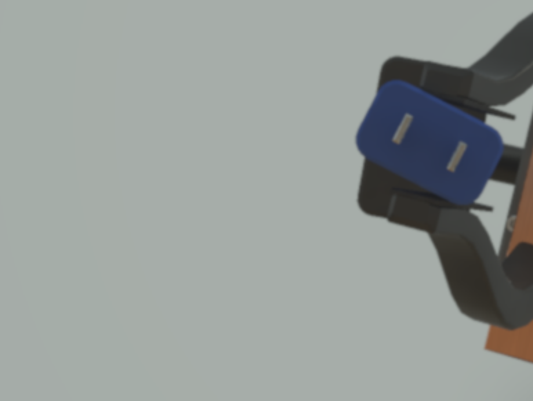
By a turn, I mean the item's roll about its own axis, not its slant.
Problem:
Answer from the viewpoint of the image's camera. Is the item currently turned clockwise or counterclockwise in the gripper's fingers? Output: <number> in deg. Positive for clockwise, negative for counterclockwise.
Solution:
14

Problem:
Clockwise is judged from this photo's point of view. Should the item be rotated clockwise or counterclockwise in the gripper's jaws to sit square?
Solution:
counterclockwise

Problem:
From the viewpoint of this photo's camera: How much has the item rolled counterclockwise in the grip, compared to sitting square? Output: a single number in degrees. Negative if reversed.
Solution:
-14

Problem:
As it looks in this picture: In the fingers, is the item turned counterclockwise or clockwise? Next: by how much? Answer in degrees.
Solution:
clockwise, 14°
